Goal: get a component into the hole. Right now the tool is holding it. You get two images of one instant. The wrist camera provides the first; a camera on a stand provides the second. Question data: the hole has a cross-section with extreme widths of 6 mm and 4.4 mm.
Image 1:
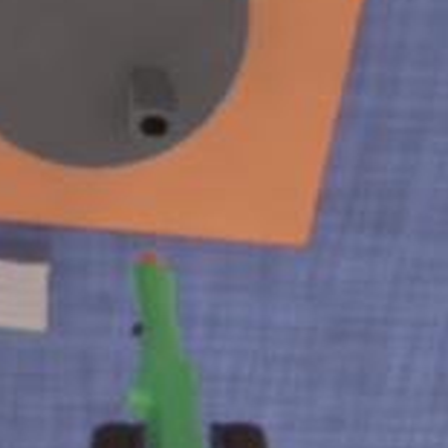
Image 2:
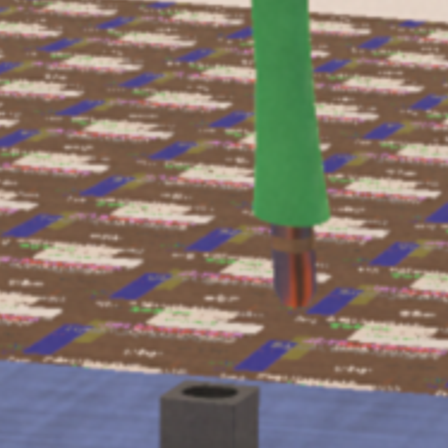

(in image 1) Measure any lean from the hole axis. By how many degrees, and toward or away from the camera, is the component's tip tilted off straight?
8 degrees, away from the camera.
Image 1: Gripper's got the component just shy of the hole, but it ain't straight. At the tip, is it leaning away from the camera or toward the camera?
Away
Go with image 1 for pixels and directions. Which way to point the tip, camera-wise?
Toward the camera.
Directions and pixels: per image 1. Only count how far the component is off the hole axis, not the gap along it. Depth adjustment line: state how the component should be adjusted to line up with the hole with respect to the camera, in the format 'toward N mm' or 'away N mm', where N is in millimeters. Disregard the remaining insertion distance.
toward 29 mm
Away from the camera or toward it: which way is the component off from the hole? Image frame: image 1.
away
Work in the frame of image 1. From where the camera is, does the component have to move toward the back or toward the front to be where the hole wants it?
front
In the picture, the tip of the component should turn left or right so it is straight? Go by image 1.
right
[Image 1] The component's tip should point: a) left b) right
b
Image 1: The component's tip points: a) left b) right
a
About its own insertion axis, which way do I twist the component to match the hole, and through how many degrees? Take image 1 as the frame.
Counterclockwise, through 19 degrees.
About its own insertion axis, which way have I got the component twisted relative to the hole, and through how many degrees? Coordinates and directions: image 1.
Clockwise, through 19 degrees.
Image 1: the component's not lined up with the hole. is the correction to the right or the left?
to the right
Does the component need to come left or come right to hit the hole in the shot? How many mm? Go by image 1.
Right, 2 mm
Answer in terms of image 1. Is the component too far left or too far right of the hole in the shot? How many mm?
Left, 2 mm
